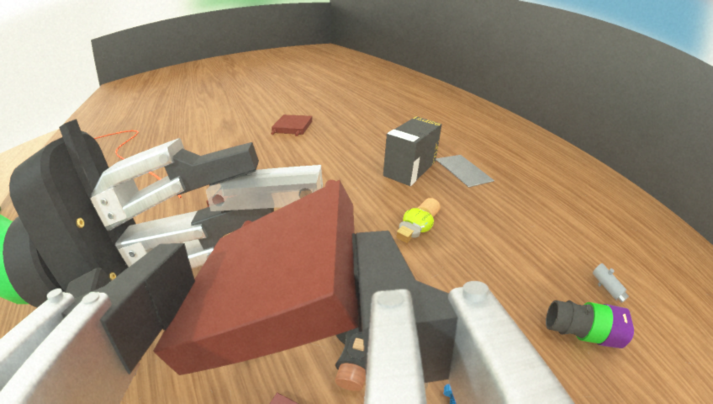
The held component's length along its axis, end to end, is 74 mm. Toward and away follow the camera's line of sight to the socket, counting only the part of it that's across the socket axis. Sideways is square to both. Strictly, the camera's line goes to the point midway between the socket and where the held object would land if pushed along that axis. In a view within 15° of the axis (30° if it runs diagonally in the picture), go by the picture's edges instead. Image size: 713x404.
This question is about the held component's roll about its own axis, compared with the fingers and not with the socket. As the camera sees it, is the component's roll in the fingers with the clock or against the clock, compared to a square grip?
against the clock
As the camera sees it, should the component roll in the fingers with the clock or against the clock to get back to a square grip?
with the clock
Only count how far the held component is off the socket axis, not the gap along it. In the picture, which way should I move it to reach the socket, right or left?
left
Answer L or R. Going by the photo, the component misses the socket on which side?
R
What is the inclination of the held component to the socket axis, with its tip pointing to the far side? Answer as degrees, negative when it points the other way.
1
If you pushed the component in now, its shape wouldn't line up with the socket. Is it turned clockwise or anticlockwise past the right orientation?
It's turned anticlockwise past it.
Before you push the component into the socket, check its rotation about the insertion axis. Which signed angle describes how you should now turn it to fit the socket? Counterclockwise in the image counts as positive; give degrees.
-23°
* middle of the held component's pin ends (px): (288, 206)
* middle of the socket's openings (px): (260, 197)
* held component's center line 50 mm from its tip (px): (260, 281)
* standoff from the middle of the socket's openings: 5.9 mm
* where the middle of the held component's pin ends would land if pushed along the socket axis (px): (290, 200)
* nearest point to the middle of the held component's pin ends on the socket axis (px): (256, 203)
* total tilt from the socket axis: 1 deg
